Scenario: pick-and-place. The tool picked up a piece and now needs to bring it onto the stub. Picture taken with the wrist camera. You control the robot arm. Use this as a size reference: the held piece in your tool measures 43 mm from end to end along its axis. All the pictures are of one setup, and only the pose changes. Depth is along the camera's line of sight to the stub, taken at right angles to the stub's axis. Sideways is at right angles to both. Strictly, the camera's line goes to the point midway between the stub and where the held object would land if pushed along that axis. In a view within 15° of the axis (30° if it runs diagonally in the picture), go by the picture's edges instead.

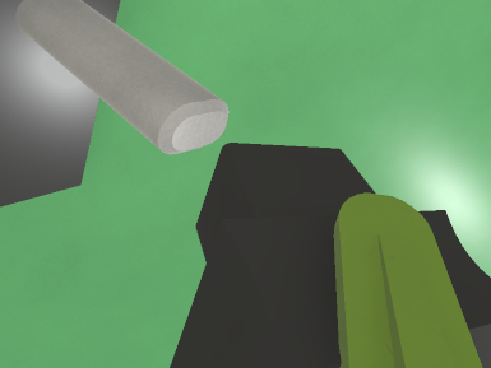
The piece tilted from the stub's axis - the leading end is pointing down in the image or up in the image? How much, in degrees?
Up, 16 deg
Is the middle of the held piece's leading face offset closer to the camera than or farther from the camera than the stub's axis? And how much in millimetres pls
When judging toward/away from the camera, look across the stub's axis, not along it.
Closer, 1.9 mm
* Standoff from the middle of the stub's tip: 23.3 mm

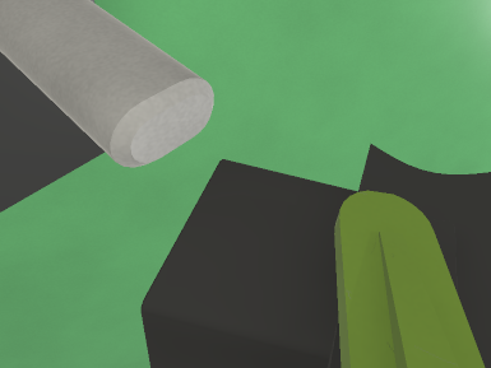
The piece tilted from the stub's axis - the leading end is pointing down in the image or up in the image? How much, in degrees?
Down, 25 deg
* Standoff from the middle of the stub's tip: 13.2 mm

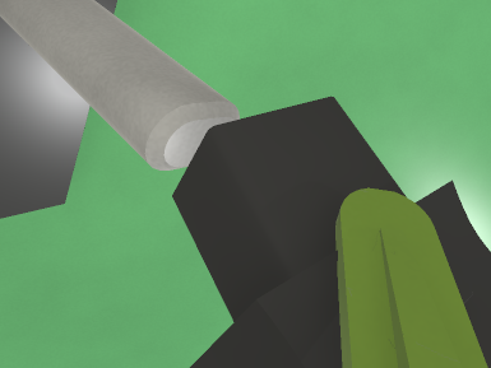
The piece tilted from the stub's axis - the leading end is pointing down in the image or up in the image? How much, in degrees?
Up, 18 deg
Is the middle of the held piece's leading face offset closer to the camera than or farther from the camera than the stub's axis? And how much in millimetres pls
Farther, 1.6 mm
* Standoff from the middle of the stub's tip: 7.6 mm

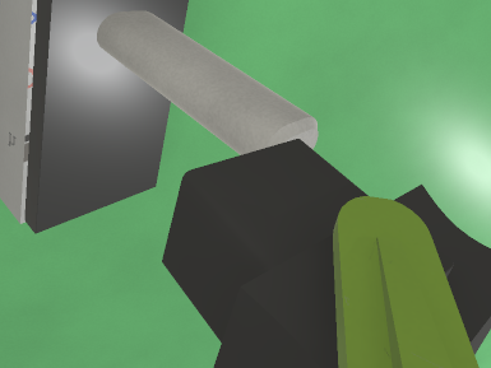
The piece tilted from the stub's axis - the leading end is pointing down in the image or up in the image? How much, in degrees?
Up, 5 deg
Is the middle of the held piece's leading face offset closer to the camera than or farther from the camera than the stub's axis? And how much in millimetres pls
Closer, 18.4 mm
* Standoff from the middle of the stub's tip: 5.5 mm

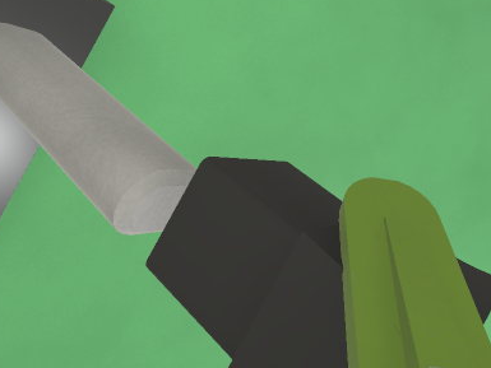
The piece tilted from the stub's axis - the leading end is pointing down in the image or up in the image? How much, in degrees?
Down, 1 deg
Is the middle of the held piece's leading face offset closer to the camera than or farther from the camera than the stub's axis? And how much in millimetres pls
Farther, 1.3 mm
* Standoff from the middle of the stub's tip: 7.3 mm
